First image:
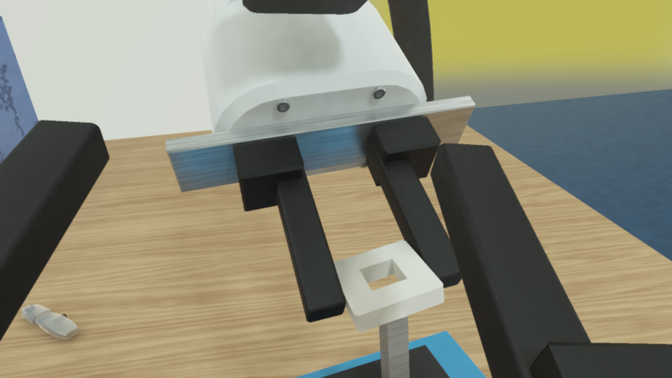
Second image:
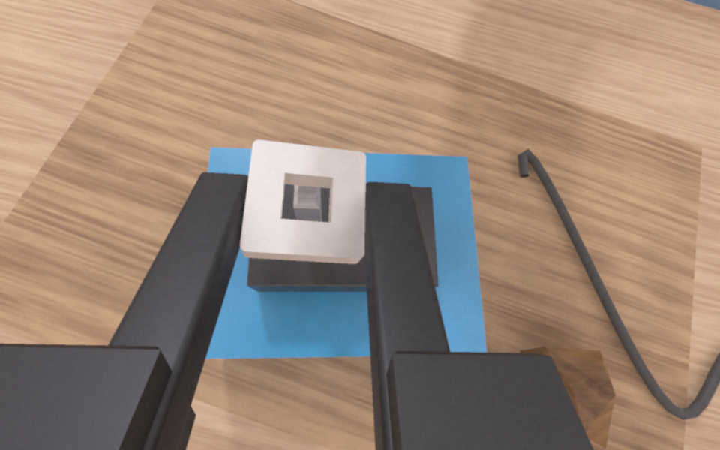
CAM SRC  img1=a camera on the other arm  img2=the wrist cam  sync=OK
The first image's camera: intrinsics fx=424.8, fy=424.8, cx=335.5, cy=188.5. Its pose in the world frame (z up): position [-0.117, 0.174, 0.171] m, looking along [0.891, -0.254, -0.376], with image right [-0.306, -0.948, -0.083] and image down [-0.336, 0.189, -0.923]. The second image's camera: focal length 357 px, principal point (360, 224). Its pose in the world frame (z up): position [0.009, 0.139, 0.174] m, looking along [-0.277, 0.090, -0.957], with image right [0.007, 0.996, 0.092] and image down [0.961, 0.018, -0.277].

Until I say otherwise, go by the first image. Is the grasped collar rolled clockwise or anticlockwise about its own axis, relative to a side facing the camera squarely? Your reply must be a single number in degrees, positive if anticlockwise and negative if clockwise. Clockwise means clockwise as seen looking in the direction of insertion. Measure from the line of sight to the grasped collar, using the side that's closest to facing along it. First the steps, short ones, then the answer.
Across its bottom, its midline runs from (344, 304) to (424, 276)
Square to the camera, that would run from (342, 295) to (428, 284)
So it's rolled about 17° anticlockwise
Answer: 17
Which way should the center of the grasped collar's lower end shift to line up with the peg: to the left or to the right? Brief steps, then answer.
Bottom at (385, 290), peg at (392, 309)
Gap along the axis ≈ 3.9 mm
Pushed straight on, it lands at (385, 300)
Its miss has a component of 6.7 px to the left
Scale that way ≈ 3.39 px/mm
Offset = 6.7 / 3.39 = 2.0 mm
Answer: right
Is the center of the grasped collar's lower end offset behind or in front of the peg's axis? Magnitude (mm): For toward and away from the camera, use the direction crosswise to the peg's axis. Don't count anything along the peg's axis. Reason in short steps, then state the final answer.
The first image: bottom at (385, 290), peg at (392, 309)
The second image: bottom at (306, 207), peg at (307, 194)
Let g be the gap along the axis, d the offset away from the first image's camera, and s the offset to the right in the first image
s ≈ -2.0 mm
In the first image it looks 5.6 mm out along the axis: 0.78 g + 0.62 d + 0.01 s = 5.6
In the second image it looks -2.9 mm out along the axis: 0.36 g - 0.79 d + 0.5 s = -2.9
Solving: g = 3.9 mm, d = 4.2 mm
Answer: behind, 4.2 mm
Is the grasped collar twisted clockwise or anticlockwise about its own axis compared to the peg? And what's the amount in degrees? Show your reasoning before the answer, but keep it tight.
Across its bottom, its midline runs from (344, 304) to (424, 276)
Matched to the peg, that would run from (344, 304) to (423, 275)
So it's rolled about 2° clockwise
Answer: clockwise, 2°
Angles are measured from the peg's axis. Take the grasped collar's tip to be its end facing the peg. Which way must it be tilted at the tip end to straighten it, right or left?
left
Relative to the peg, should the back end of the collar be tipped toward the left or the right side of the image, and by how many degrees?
Toward the right side, 5 degrees
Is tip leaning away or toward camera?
away
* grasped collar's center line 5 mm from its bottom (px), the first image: (383, 276)
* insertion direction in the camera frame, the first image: [0.08, 0.92, 0.38]
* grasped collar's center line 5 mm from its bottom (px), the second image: (307, 199)
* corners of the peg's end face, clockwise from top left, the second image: (298, 186), (316, 186), (315, 203), (297, 202)
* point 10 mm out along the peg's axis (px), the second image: (304, 178)
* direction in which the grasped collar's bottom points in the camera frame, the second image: [-0.20, 0.31, 0.93]
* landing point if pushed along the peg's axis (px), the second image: (307, 212)
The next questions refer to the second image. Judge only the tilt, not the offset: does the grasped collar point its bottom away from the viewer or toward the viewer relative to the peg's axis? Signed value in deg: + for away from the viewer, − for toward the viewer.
-1
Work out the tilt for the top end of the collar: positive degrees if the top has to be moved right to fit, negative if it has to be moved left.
-6°
